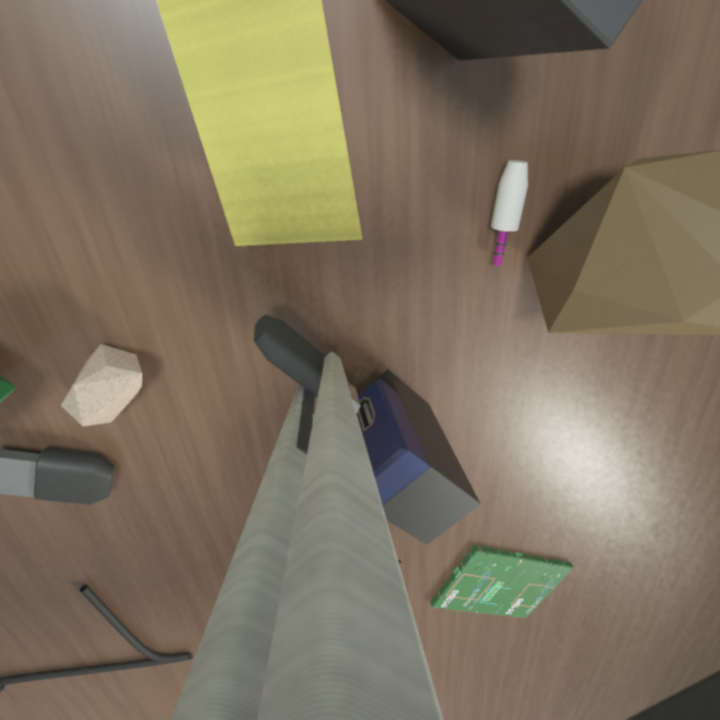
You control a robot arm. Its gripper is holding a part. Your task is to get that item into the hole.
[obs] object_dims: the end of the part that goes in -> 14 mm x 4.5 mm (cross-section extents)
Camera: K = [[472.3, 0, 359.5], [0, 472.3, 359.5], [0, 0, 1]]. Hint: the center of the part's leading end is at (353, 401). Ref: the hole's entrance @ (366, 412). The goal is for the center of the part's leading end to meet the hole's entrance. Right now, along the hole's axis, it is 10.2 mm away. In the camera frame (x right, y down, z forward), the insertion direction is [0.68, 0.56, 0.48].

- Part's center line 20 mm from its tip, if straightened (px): (310, 368)
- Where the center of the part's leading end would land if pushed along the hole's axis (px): (373, 416)
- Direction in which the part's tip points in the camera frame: [0.66, 0.57, 0.48]
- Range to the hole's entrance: 16.9 cm
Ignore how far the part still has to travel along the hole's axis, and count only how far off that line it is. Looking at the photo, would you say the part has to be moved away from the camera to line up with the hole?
Yes
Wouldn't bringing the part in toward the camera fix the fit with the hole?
No
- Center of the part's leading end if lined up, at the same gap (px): (346, 397)
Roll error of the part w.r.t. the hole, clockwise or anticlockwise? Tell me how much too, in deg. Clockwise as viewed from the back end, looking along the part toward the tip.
Clockwise, 2 deg
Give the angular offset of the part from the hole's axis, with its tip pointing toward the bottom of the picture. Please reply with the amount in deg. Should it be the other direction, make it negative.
1
